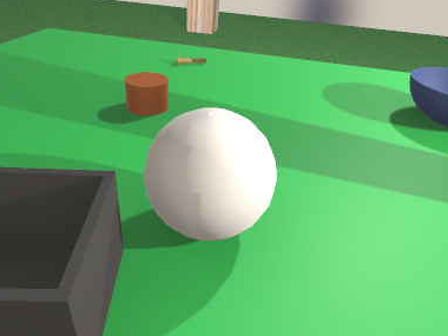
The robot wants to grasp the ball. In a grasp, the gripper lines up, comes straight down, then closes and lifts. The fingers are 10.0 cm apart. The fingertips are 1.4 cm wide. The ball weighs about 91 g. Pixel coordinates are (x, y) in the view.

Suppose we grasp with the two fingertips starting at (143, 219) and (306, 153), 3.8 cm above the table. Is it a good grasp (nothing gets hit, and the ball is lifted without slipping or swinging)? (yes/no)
yes
